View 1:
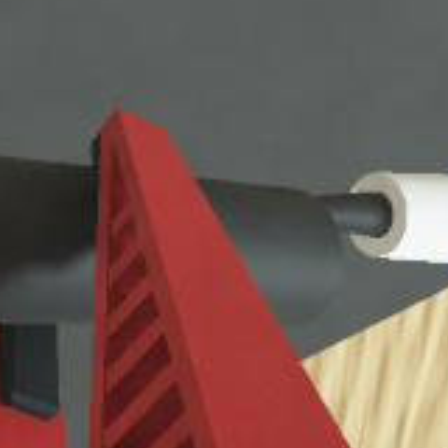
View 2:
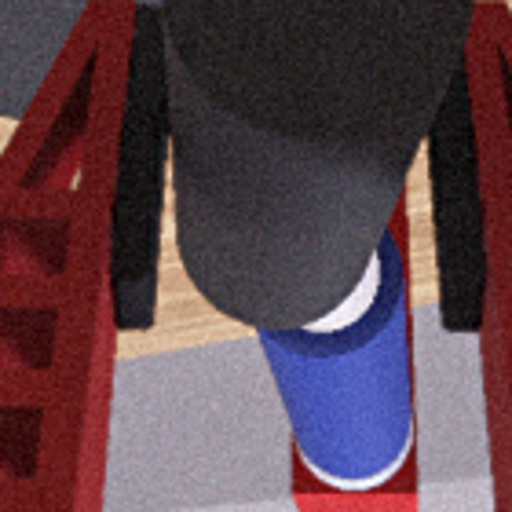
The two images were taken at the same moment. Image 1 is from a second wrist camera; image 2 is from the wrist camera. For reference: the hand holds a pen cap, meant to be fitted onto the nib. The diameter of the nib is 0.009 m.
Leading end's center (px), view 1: x=288, y=257
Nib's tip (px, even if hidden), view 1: x=302, y=210
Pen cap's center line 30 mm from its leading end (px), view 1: x=40, y=241
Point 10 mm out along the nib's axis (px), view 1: x=219, y=206
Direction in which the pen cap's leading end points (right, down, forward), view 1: [0.76, 0.15, 0.63]
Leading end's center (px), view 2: x=275, y=226
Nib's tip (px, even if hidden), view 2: x=300, y=173
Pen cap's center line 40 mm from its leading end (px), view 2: x=313, y=6
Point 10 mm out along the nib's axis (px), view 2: x=289, y=120
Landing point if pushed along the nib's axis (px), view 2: x=279, y=240
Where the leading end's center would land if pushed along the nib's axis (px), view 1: x=315, y=258
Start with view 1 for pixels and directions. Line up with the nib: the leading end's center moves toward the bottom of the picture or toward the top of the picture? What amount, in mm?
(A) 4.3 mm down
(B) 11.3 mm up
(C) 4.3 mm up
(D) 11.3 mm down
C
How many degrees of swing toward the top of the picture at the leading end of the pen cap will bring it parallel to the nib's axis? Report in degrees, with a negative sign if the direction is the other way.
1
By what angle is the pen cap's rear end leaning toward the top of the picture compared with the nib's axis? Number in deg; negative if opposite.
1
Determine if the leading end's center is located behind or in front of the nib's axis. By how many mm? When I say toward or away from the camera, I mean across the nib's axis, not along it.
In front, 1.7 mm
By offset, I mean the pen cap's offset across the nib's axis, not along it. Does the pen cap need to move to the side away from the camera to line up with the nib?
Yes
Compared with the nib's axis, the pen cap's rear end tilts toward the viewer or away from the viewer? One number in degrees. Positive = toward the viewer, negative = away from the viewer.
8
